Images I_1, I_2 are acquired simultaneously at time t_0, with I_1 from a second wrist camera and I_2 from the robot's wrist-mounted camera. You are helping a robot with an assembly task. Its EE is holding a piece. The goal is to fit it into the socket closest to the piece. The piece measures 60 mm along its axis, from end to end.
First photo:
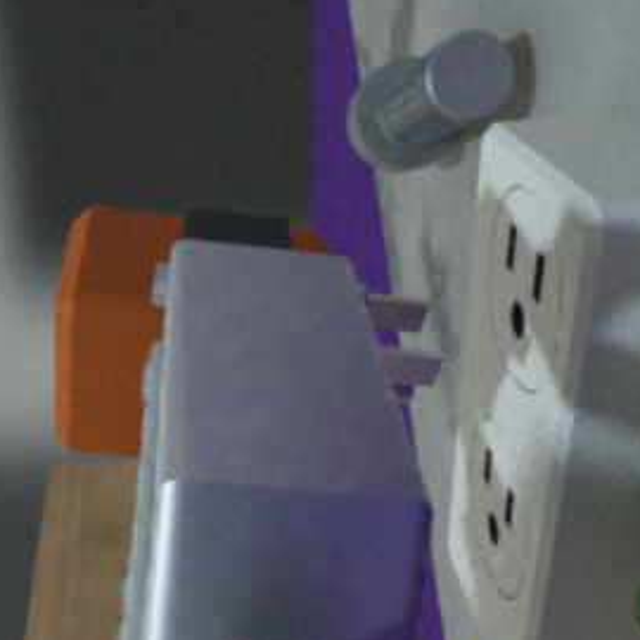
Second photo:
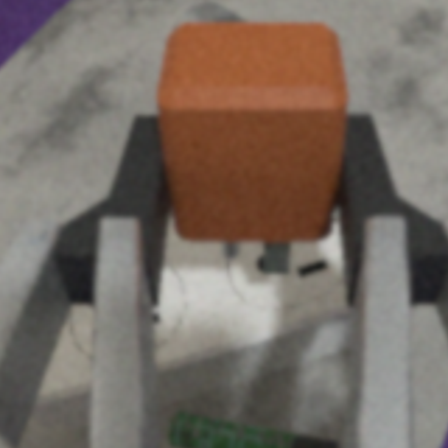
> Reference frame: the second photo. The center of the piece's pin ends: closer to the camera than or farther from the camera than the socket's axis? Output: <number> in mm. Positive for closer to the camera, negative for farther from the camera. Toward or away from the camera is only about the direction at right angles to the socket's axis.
9
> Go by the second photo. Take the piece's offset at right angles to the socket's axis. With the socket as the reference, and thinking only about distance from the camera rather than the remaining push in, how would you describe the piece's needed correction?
Further from the camera
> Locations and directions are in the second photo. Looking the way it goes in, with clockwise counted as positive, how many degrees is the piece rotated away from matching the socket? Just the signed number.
+14
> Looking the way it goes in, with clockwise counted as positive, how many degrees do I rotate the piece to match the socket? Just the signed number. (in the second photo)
-14
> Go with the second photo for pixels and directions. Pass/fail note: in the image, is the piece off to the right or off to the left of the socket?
Off to the left
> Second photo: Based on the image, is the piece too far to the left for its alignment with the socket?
Yes
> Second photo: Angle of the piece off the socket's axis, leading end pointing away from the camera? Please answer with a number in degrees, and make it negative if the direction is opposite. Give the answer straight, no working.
-1
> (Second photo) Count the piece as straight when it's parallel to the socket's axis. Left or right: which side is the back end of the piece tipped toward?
Right
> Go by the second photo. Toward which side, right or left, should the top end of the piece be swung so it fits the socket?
left
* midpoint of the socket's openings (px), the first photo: (521, 289)
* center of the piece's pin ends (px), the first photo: (423, 364)
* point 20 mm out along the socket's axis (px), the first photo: (404, 298)
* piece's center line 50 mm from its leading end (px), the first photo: (123, 334)
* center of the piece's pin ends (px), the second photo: (254, 252)
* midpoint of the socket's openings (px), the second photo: (288, 256)
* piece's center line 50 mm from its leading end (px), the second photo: (252, 93)
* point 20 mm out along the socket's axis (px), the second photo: (275, 212)
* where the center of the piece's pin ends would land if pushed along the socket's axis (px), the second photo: (268, 290)
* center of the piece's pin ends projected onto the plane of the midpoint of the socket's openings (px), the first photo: (534, 356)
